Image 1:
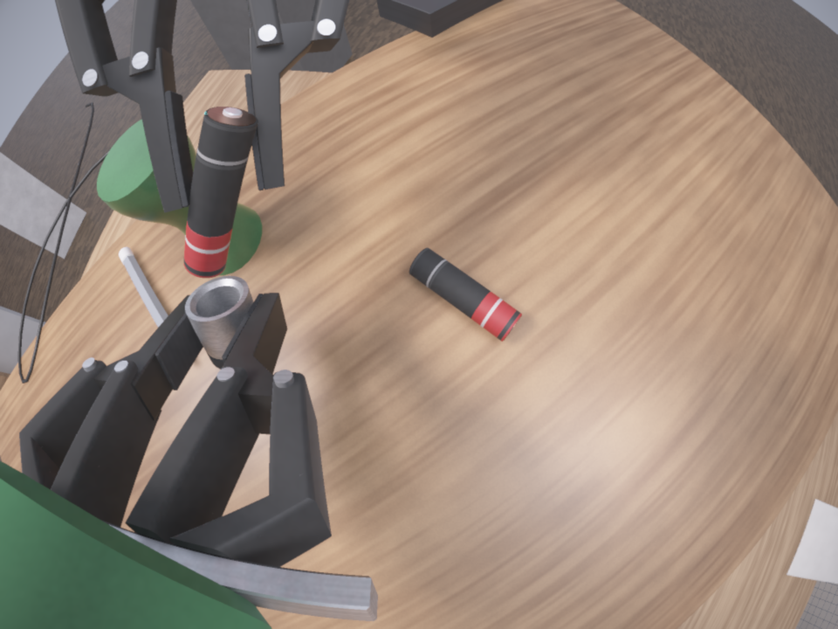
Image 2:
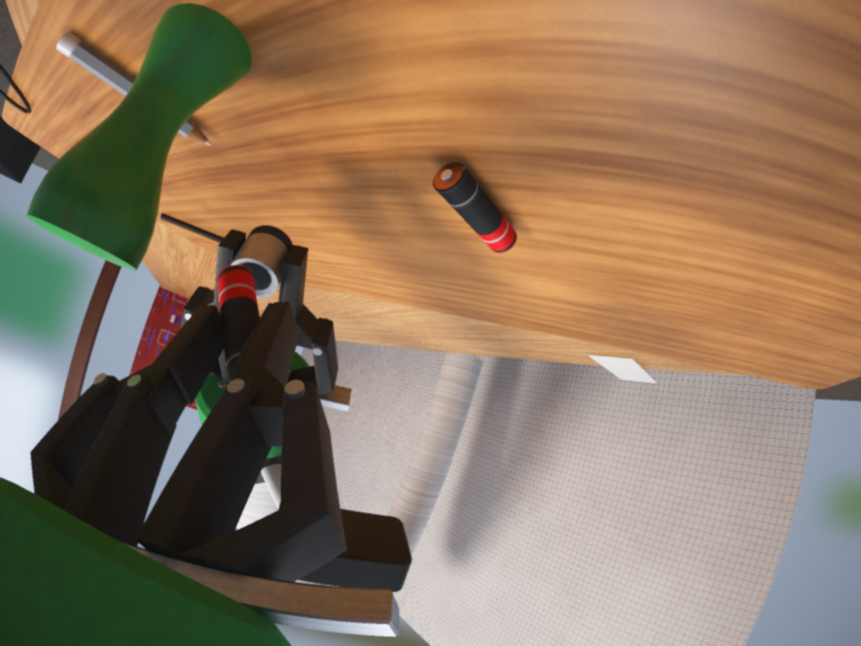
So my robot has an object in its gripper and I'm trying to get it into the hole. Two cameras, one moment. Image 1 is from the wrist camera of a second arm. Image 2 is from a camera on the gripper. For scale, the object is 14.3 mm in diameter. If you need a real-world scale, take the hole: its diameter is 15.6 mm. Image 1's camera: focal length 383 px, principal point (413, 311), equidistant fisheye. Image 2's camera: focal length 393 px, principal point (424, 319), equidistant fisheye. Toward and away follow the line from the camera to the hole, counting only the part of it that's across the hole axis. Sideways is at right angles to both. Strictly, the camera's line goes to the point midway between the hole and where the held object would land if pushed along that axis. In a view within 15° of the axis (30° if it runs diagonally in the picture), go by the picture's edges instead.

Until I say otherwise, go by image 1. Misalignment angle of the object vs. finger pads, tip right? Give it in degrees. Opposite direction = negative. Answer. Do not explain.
-21.8
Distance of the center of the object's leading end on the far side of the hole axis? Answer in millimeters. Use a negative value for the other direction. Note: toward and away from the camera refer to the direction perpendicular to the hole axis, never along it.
8.5
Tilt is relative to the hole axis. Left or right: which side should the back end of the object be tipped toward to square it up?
Left
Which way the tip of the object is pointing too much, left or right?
It points too much to the left.
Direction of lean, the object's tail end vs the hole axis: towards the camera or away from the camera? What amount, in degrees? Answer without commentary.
16.5° towards
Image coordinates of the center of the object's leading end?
(204, 263)
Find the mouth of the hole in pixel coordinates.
(216, 297)
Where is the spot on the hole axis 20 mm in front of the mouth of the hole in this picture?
(195, 243)
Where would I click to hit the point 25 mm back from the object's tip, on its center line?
(214, 197)
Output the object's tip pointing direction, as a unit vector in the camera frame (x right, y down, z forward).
[-0.43, 0.66, 0.61]
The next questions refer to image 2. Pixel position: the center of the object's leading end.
(235, 277)
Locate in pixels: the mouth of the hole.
(253, 279)
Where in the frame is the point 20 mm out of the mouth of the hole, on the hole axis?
(235, 315)
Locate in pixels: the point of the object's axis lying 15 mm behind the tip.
(238, 306)
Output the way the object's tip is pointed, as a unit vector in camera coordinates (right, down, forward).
[-0.38, -0.77, 0.51]
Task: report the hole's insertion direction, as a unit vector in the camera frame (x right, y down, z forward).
[0.04, -0.74, 0.67]
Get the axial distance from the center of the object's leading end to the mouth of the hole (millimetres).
8.1
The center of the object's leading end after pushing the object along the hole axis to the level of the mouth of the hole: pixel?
(242, 263)
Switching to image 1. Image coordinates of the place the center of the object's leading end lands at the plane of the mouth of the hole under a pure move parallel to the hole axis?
(212, 283)
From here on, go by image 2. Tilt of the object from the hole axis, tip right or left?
Left
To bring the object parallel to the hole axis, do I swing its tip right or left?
Right
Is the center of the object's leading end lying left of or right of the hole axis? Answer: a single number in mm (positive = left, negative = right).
6.7
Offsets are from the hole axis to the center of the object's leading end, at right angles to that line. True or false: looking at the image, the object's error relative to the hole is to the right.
False
